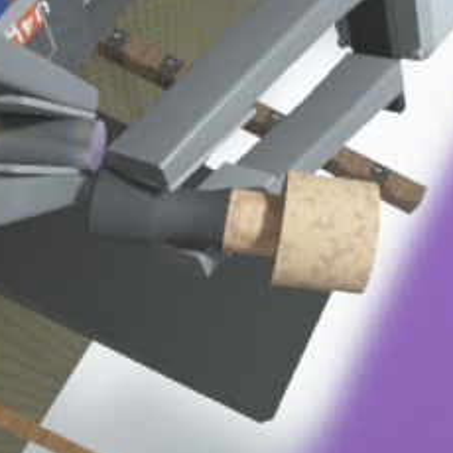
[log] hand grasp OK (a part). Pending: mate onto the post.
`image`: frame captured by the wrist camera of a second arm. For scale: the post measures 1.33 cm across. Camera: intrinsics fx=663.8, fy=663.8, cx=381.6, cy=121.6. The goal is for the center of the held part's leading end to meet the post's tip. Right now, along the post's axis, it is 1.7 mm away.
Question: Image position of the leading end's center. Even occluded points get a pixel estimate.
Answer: x=98, y=201
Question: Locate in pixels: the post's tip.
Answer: x=97, y=145
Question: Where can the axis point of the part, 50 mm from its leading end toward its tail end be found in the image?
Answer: x=287, y=227
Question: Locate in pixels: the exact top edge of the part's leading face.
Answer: x=105, y=166
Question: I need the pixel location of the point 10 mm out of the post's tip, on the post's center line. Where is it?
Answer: x=137, y=149
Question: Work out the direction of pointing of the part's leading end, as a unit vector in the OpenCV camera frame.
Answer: [-0.97, -0.16, -0.19]
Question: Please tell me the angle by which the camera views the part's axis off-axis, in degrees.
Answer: 79°
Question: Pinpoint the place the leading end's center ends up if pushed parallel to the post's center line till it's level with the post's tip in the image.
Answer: x=91, y=201
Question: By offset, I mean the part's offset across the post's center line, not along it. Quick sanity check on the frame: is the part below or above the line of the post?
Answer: Below
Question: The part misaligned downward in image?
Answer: Yes
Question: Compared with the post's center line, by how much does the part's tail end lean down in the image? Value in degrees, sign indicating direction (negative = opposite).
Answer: 3
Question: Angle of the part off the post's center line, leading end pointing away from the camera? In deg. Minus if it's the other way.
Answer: -3
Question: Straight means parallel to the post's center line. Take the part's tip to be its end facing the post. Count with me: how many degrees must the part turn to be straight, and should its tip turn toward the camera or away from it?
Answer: 3 degrees, away from the camera.
